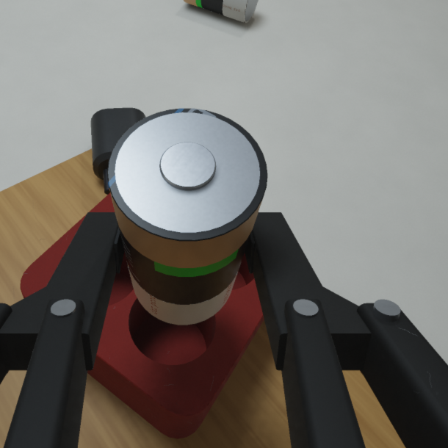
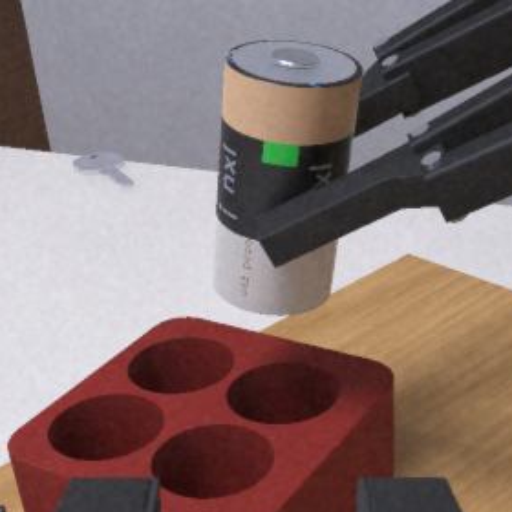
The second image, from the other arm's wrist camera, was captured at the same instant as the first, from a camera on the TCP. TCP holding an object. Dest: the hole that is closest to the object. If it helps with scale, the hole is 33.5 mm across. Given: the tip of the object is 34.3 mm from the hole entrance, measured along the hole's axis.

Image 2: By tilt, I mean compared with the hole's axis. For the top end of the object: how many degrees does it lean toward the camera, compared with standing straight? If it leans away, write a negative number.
+3°
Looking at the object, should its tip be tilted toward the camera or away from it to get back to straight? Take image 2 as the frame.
toward
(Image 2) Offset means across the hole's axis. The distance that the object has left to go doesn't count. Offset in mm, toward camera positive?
-1 mm
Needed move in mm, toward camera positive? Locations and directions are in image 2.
1 mm
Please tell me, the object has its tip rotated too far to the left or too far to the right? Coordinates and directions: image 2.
Too far to the left.
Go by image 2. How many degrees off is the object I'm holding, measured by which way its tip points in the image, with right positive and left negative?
-9°
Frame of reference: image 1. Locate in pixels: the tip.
(182, 273)
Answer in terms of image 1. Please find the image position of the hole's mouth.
(172, 320)
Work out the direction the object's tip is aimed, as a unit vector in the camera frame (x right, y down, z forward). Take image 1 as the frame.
[-0.02, 0.52, 0.85]
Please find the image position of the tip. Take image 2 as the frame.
(271, 285)
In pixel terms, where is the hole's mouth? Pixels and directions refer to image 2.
(282, 392)
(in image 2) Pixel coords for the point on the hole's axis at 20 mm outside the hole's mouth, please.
(278, 332)
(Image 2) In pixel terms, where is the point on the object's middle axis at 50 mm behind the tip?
(289, 106)
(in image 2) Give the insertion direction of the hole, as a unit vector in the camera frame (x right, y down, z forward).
[0.08, 0.82, 0.57]
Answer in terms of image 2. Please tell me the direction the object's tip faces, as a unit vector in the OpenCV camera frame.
[-0.08, 0.79, 0.61]
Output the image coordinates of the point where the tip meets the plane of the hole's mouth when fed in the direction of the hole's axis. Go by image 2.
(279, 389)
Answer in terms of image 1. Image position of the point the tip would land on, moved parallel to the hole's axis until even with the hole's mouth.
(175, 318)
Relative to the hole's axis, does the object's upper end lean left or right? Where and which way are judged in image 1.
Left
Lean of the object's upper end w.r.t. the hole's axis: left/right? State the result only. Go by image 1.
Left
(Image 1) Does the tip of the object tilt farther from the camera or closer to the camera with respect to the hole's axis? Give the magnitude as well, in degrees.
Farther, 9°
